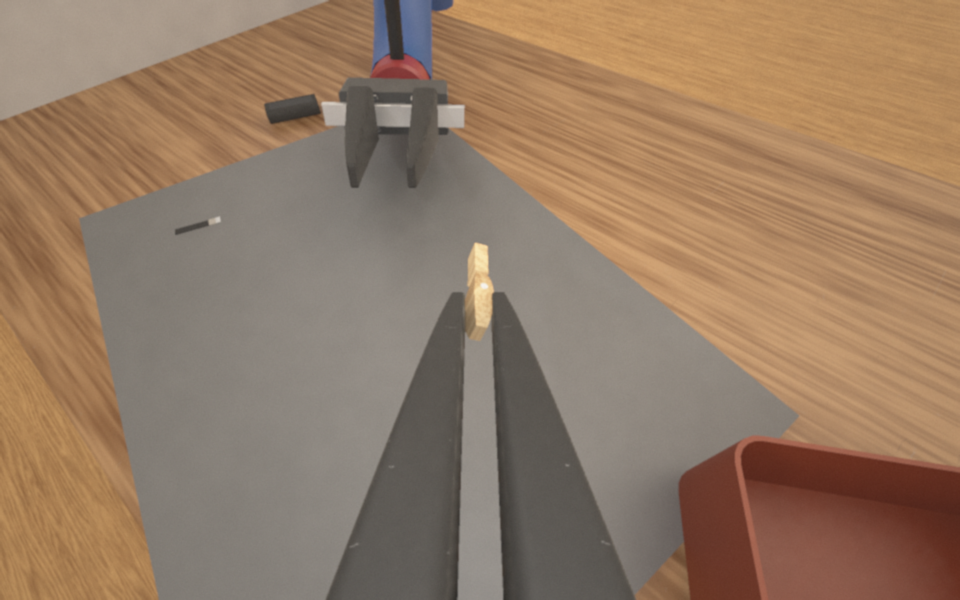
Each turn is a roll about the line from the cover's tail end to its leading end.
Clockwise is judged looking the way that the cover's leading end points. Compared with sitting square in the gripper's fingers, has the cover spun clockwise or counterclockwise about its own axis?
Clockwise
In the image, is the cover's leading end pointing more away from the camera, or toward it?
Away
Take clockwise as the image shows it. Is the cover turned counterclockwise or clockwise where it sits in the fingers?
Clockwise
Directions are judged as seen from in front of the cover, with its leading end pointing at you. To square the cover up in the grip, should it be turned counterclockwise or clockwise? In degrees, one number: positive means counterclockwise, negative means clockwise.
-19
